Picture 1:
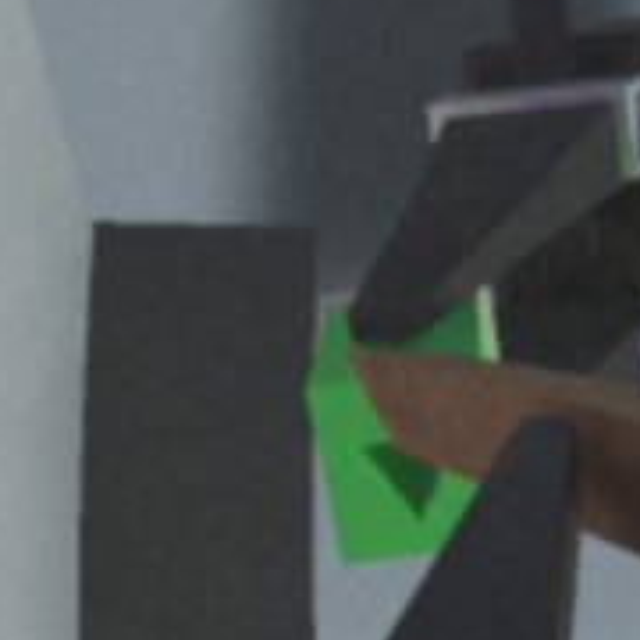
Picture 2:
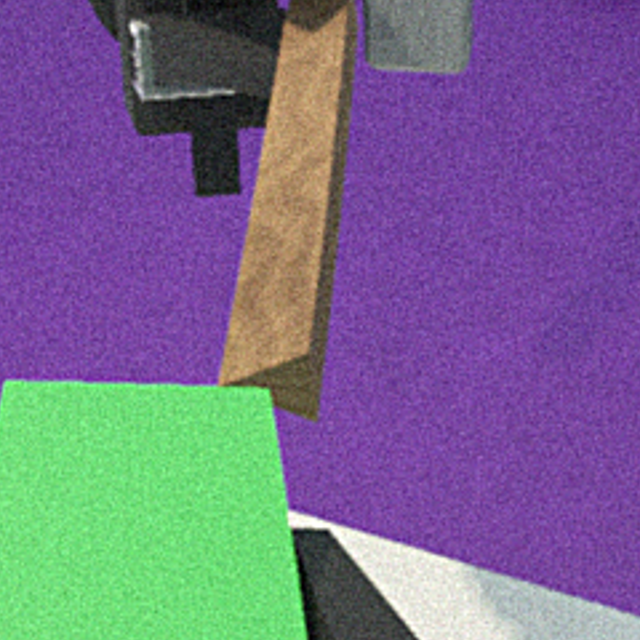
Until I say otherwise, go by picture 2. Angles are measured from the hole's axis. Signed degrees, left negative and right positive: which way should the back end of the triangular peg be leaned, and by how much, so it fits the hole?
-13°
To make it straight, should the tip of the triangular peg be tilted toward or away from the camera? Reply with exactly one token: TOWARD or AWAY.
TOWARD
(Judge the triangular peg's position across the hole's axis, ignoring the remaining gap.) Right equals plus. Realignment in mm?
-15.2 mm
